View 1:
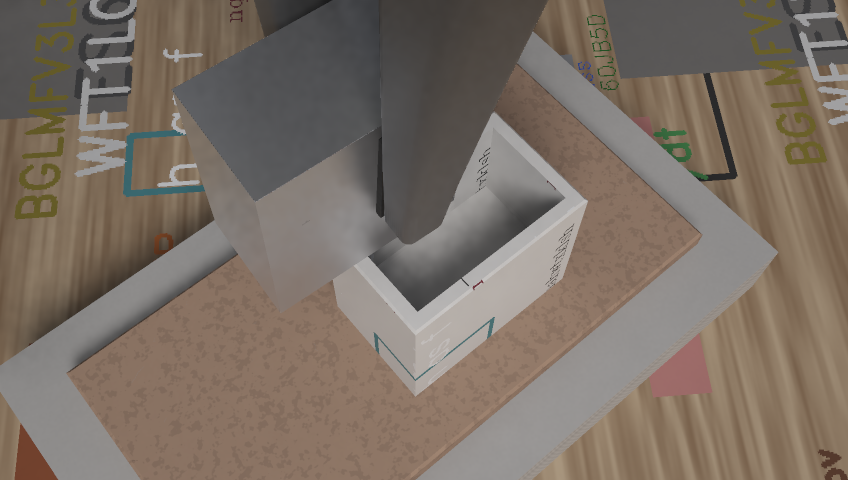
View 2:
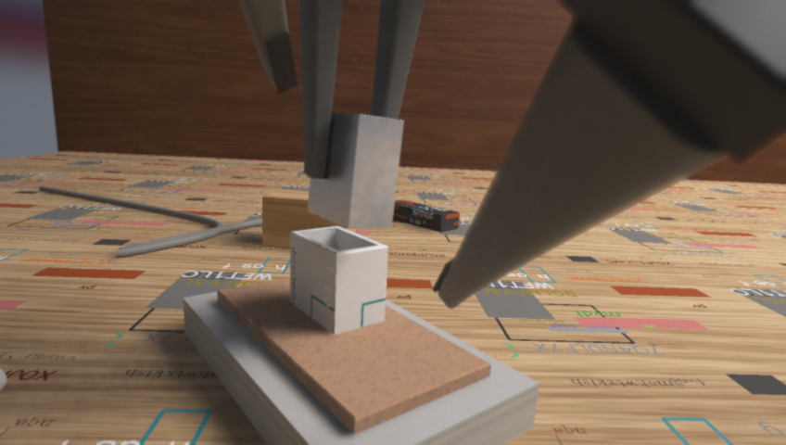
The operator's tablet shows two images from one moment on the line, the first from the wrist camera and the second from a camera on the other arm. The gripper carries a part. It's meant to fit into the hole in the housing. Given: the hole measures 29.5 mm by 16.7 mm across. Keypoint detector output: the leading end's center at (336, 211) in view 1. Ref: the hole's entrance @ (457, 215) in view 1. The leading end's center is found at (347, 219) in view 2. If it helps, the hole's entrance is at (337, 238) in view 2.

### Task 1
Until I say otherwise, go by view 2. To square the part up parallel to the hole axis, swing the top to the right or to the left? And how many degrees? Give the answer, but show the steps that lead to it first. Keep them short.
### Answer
Leading end at (347, 219)
30 mm back along its center line: (356, 128)
If it were straight, that would be at (350, 127)
The difference has a component of 6.2 px to the right
At about 3.13 px/mm, that's 6.2 / 3.13 = 2.0 mm
Its top leans asin(2.0 / 30) = 4° that way, so its leading end points to the left
Final answer: 4° left
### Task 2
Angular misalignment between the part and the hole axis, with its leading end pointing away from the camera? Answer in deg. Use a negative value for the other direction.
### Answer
-3
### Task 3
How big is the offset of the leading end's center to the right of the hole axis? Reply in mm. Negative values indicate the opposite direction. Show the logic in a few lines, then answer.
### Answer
Leading end at (347, 219), hole at (337, 238)
Gap along the axis ≈ 11.4 mm
Pushed straight in, it lands at (346, 252)
Its miss has a component of 9.5 px to the right
Scale that way ≈ 2.83 px/mm
Offset = 9.5 / 2.83 = 3.4 mm
Final answer: +3.4
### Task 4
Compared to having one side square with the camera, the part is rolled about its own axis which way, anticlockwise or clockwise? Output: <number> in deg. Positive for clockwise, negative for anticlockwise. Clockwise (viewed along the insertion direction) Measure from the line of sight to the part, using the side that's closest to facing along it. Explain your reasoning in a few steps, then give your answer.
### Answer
Across its leading end, its midline runs from (326, 219) to (367, 219)
Square to the camera, that would run from (323, 216) to (371, 221)
So it's rolled about 31° anticlockwise
Final answer: -31
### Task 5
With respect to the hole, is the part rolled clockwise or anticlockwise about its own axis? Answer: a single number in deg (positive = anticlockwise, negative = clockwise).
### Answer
-3
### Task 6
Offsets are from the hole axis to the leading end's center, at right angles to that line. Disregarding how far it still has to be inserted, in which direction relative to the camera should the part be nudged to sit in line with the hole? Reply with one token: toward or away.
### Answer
away
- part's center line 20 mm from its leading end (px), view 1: (332, 140)
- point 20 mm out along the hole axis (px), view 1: (463, 143)
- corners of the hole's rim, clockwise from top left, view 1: (346, 232), (493, 127), (565, 197), (417, 311)
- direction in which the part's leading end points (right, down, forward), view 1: [-0.06, 0.40, 0.92]
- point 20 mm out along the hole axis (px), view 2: (338, 185)
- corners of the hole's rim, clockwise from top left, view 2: (298, 232), (336, 227), (378, 245), (339, 251)
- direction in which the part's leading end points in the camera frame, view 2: [-0.11, 0.98, 0.17]
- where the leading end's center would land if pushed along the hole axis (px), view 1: (342, 248)
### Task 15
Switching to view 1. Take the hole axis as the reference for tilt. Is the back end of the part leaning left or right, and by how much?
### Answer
Right, 3°
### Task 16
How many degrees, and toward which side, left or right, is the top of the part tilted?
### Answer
3 degrees, right
